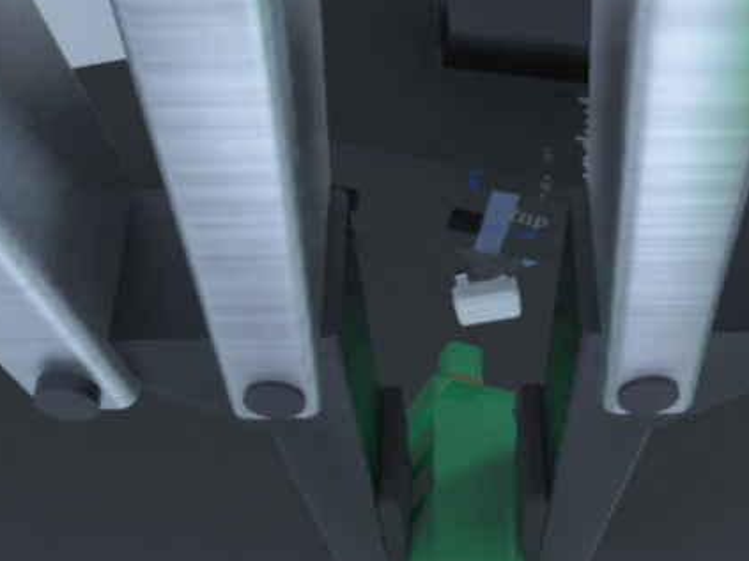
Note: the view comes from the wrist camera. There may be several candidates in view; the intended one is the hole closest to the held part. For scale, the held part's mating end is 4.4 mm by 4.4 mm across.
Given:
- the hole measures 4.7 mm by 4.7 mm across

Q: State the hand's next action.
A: Tilt the held part's back end 4° left and 2° away from the camera, pivoting on its tip. Roll it 12° counterclockwise, as seen from its back end. Shift the held part 1 mm left and 3 mm away from the camera. Then guide it straight in.
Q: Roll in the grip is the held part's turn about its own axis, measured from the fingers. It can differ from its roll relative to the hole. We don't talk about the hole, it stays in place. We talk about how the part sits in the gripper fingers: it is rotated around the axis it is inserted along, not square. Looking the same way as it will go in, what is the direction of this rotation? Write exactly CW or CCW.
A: CW
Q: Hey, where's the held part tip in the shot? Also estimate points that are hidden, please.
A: (460, 353)
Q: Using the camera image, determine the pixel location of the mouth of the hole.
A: (466, 222)
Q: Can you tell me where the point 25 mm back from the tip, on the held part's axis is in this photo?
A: (462, 536)
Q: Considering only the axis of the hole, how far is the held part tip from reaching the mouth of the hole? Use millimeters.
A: 23 mm
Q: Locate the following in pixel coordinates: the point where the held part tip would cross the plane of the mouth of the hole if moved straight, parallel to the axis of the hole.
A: (471, 208)
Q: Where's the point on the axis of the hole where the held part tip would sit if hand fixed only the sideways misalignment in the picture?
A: (454, 364)
